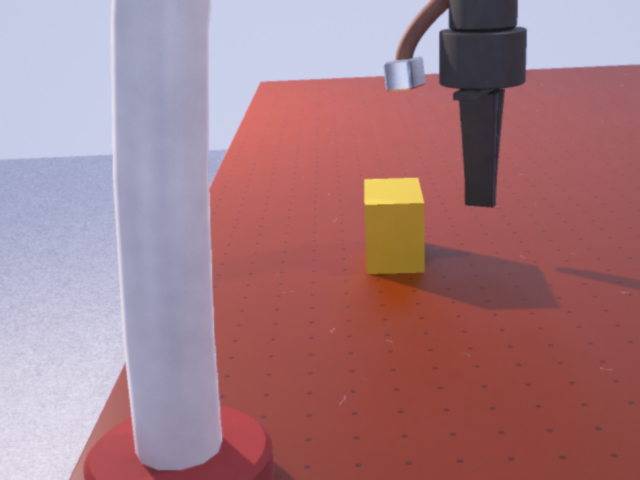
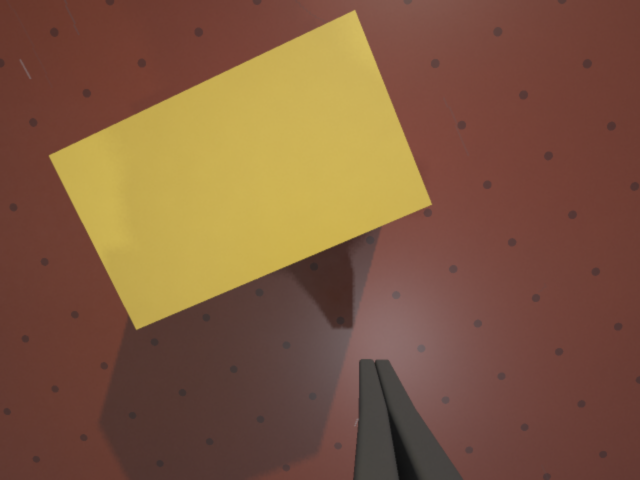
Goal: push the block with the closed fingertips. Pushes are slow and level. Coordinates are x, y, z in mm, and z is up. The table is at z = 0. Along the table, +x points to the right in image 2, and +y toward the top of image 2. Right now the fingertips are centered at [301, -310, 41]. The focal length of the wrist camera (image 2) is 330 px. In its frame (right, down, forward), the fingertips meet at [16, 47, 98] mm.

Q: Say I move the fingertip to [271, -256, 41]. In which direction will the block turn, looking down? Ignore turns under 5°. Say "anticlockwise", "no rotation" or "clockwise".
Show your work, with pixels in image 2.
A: The push goes from [373, 397] to [271, 214].
In image 2, it goes mostly up.
The center of mass is at [263, 186]. Projected to the push's height, it's at [254, 183].
The push's line passes through the center of mass.
Pushing up, through the center of mass, slides it with almost no turn.
Answer: no rotation

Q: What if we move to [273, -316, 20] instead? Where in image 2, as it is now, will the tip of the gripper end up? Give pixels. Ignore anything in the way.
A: [289, 376]

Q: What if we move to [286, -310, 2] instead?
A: [325, 342]

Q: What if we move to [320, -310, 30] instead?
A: [427, 379]
